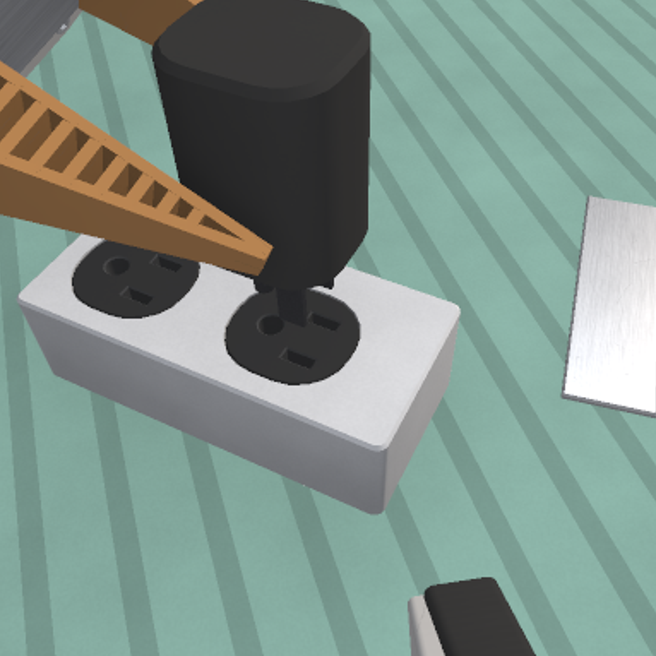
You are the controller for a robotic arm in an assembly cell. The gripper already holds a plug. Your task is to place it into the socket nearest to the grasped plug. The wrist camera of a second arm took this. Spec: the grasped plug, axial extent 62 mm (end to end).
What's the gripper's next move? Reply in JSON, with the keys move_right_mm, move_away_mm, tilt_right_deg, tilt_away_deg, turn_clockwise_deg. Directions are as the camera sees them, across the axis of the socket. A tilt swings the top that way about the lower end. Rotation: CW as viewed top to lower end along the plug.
{"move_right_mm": 0.3, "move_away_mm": -0.4, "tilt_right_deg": 0, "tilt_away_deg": 0, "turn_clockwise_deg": 0}
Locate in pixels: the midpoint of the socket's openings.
[292, 332]
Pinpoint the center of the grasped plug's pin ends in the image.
[287, 295]
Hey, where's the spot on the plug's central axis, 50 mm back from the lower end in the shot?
[267, 98]
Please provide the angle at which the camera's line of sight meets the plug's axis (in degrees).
44°
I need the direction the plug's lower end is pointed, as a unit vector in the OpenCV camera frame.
[0.01, 0.63, 0.78]
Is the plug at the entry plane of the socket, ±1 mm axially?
no
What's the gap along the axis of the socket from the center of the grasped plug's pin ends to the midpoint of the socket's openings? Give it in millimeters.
12.2 mm
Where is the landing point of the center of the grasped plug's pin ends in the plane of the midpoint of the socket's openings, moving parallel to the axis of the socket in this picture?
[290, 331]
